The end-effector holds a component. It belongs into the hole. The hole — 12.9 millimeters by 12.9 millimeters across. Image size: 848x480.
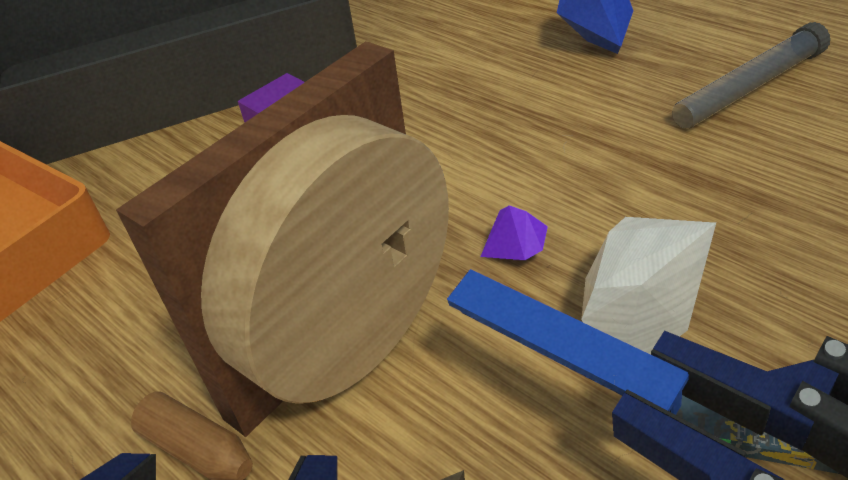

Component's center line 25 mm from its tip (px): (531, 329)
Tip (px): (461, 294)
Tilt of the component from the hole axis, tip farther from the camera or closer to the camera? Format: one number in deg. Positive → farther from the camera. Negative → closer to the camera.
1
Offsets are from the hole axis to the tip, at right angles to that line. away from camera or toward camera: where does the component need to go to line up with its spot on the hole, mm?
toward camera, 2.9 mm
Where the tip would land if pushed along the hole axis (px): (396, 261)
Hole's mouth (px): (398, 246)
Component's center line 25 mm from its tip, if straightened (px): (531, 330)
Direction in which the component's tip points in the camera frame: [-0.77, -0.36, 0.52]
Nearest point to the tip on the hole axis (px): (464, 279)
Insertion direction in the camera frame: [-0.77, -0.37, 0.51]
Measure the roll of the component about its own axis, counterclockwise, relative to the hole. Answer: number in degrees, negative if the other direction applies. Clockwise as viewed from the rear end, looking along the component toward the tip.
11
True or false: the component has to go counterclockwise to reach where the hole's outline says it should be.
False.
